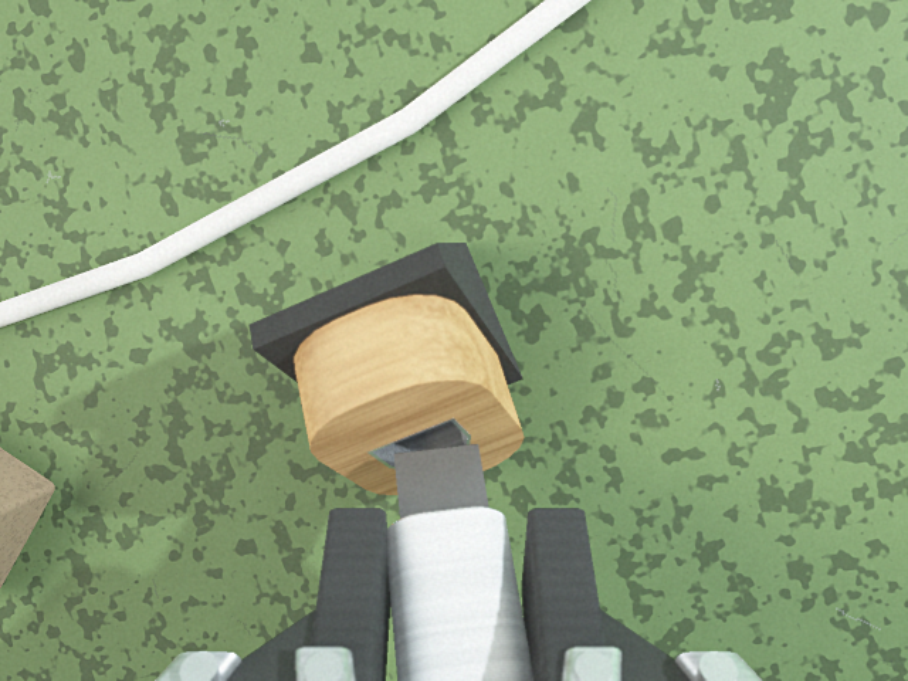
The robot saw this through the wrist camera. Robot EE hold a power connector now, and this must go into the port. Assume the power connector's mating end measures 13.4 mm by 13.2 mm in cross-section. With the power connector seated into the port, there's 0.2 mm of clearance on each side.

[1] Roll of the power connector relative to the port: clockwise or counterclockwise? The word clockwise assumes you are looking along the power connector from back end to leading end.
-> clockwise
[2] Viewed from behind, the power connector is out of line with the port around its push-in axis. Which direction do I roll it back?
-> Counterclockwise
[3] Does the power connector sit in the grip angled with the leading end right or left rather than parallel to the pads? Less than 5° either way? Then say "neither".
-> left
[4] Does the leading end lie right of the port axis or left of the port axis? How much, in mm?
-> right, 1 mm
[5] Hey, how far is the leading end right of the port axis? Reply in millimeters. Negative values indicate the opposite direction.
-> 1
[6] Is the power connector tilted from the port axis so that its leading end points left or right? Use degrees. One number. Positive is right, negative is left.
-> 7
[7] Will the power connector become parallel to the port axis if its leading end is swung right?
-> no
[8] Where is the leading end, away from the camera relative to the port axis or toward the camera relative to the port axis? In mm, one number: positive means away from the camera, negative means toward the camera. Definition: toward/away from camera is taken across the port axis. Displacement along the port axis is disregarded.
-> 1
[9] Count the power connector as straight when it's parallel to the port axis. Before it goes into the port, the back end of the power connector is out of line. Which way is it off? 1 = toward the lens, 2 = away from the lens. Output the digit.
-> 1
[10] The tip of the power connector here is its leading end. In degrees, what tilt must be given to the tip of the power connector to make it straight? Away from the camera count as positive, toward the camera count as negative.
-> -6°
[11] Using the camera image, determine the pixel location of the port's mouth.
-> (426, 449)
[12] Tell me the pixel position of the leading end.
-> (436, 466)
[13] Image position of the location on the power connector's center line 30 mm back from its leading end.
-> (461, 653)
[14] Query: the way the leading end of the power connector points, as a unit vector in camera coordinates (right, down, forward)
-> [-0.13, -0.80, 0.59]
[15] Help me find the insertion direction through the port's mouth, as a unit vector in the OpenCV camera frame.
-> [-0.25, -0.83, 0.50]
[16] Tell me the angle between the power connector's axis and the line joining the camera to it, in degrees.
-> 63°
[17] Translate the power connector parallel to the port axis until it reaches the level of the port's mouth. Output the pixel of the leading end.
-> (432, 449)
